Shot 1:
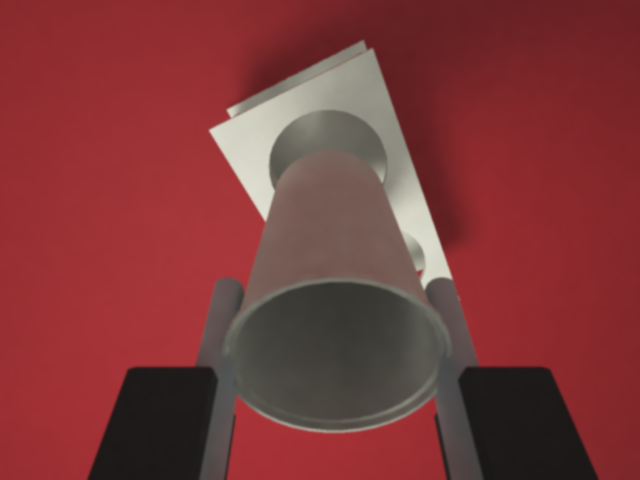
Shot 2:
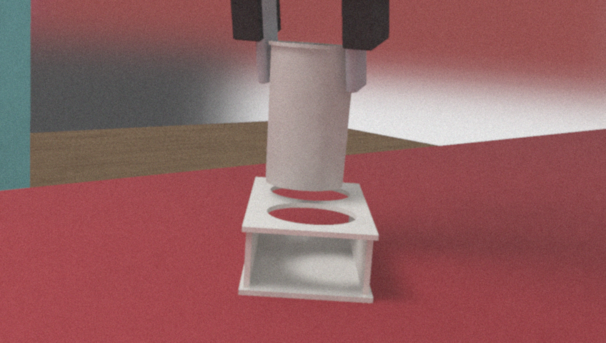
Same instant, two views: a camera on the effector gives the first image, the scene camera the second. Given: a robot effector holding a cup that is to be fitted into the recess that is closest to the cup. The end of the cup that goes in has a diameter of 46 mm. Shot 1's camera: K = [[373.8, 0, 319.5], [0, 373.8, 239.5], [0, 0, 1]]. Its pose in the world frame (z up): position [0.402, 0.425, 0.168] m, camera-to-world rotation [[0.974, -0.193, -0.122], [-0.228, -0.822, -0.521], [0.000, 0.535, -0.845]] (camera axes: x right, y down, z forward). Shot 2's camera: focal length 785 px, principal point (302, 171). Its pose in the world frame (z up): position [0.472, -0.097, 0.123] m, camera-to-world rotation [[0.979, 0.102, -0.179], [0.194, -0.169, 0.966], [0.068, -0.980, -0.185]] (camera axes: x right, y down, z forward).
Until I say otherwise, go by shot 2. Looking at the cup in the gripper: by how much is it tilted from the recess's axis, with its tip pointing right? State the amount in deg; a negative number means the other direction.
0

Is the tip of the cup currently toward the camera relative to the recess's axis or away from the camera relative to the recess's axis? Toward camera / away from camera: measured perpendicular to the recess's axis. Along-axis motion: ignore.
toward

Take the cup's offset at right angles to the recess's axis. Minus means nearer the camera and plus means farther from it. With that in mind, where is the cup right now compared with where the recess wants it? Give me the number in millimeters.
-11 mm

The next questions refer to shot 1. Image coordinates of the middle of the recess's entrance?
(327, 170)

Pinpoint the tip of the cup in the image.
(329, 204)

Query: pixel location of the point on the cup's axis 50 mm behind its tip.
(332, 279)

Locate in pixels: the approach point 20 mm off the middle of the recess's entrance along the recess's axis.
(328, 191)

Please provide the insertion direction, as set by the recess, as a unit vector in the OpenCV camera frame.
[0.00, -0.54, 0.84]

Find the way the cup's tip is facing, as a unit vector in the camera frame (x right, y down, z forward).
[0.00, -0.54, 0.84]

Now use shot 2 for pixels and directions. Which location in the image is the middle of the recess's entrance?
(310, 191)

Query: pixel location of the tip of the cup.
(304, 182)

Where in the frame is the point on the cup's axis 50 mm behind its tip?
(309, 99)

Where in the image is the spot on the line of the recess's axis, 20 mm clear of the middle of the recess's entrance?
(312, 159)

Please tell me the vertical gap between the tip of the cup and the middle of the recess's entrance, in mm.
8 mm

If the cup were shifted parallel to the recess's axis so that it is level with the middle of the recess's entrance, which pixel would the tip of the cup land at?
(303, 194)

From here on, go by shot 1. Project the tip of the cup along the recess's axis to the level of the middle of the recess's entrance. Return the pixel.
(328, 196)

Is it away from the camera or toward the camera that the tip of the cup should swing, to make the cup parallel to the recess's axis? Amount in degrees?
0°
